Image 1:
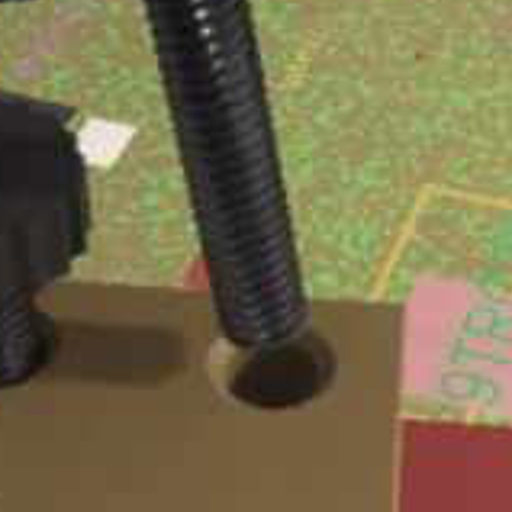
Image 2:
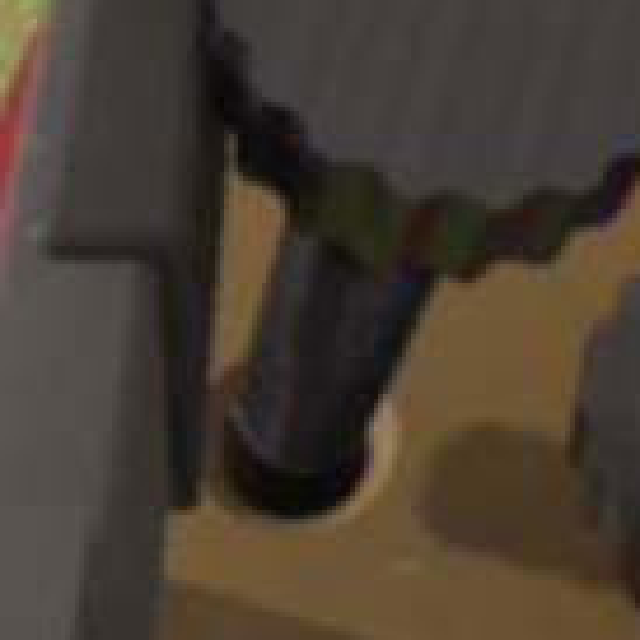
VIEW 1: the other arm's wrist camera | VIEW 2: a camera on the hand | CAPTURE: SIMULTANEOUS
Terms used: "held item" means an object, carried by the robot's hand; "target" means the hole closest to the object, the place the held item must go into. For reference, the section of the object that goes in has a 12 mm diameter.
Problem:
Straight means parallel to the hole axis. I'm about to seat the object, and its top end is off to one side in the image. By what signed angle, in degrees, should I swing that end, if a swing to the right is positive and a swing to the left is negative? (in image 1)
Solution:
10°
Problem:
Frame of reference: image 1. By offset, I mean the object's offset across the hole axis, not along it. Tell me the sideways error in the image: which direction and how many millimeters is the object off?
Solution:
Left, 1 mm
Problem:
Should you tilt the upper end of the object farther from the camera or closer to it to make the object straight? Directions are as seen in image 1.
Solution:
closer
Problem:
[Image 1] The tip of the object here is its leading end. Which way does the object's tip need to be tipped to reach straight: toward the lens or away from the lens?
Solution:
Away from the lens, by 4°.
